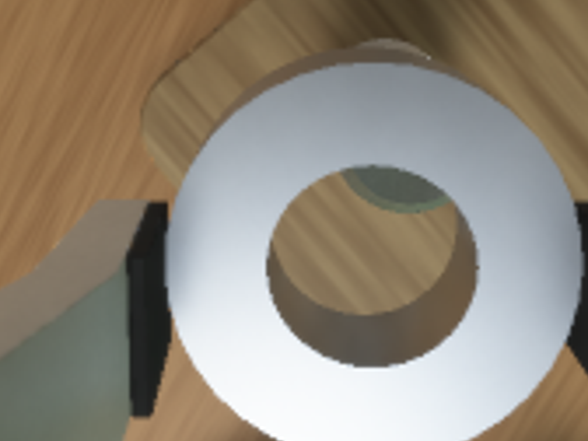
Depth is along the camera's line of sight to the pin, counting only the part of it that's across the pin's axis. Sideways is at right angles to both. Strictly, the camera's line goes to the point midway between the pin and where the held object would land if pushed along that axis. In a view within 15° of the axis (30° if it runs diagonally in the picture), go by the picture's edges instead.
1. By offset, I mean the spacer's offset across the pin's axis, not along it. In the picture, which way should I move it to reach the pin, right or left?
right

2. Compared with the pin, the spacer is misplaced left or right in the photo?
Left

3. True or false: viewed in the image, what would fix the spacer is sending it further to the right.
True

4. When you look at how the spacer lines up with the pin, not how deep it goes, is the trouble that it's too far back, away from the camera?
Yes

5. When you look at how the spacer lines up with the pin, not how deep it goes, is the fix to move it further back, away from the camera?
No

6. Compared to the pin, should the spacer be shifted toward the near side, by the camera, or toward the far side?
Toward the near side, 3.4 mm.
